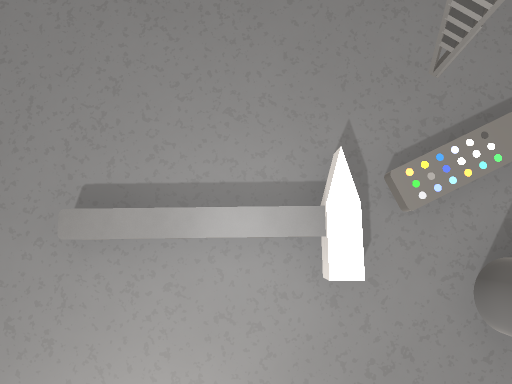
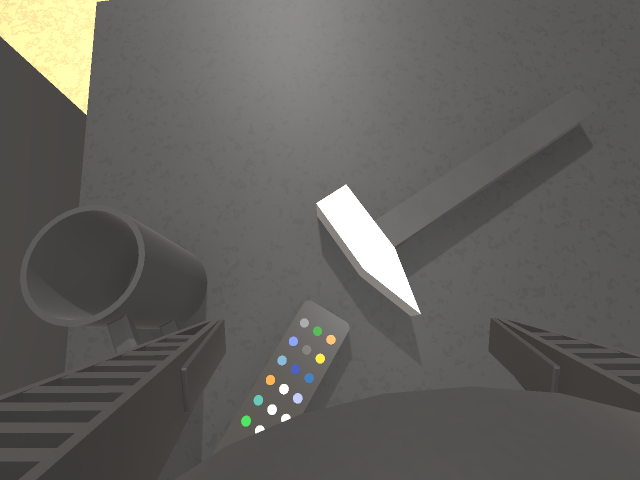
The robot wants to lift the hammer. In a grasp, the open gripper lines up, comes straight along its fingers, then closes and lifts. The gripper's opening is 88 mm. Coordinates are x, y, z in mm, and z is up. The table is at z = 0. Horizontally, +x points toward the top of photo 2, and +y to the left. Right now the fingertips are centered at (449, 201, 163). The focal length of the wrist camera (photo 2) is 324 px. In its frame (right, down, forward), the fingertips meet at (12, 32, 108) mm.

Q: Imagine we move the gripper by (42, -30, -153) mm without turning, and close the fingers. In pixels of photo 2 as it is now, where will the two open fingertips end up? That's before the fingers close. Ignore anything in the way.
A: (321, 281) and (428, 280)

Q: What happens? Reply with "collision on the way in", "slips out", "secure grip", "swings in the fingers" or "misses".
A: swings in the fingers
